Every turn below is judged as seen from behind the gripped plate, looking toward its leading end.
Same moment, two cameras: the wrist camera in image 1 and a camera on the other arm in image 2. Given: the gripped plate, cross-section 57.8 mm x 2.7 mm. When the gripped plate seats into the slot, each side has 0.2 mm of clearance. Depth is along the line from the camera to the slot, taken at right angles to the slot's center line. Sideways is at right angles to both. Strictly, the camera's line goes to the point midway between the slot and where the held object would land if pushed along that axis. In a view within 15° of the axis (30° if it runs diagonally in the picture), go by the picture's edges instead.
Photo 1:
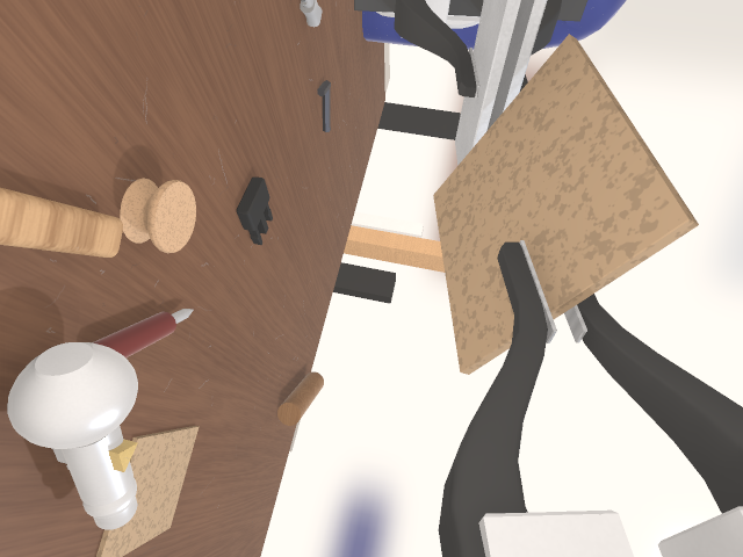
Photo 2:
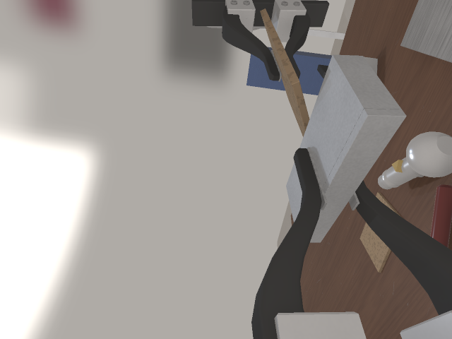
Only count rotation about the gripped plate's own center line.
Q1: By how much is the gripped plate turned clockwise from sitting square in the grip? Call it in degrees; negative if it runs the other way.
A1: 26.8
